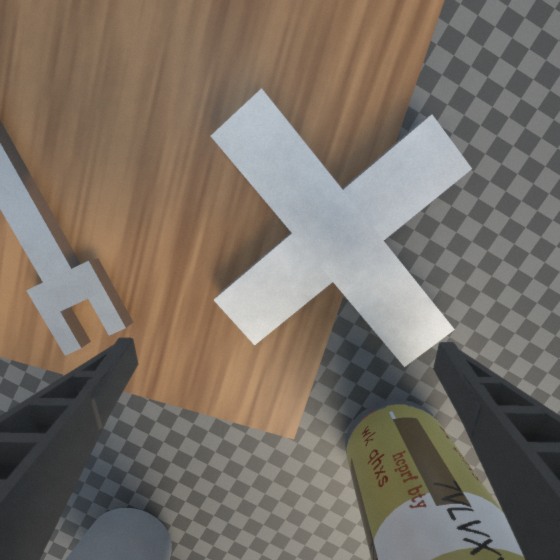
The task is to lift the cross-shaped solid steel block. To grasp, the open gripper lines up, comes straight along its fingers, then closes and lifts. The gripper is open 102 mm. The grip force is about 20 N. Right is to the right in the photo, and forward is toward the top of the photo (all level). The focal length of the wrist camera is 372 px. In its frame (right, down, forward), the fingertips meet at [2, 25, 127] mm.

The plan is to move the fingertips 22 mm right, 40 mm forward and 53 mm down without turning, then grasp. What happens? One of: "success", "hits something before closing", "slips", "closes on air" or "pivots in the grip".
success

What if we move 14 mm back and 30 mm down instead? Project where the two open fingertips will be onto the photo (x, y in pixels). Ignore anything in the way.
[166, 355] and [405, 359]
